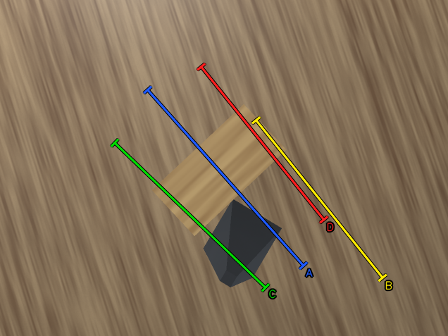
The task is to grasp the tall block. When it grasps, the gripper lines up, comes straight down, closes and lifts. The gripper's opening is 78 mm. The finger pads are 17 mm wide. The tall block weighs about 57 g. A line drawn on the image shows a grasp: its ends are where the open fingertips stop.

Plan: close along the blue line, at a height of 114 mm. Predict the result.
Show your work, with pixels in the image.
Open fingertips: [147, 89] and [303, 265]
Way in: clear.
The fingers overlap it by 4 mm from their tips.
Width at the pads: 20 mm
Once gripped, the pads press on it head-on.
Weight: about 57 g
Center of mass: [238, 161], 1 mm horizontally from the middle of where it's gripped
The pads can hold that.
Answer: It's held firmly, and lifts cleanly.
